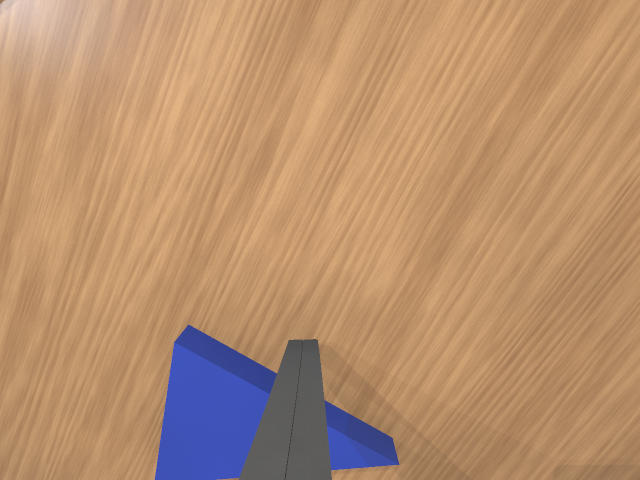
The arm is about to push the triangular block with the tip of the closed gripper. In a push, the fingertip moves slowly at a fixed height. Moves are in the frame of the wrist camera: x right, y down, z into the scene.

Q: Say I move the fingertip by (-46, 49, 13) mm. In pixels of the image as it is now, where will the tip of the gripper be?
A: (209, 438)

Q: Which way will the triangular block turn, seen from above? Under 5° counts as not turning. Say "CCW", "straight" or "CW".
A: CCW

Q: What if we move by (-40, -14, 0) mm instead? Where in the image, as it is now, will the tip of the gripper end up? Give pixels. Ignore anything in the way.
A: (212, 312)

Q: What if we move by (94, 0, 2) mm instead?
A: (515, 342)
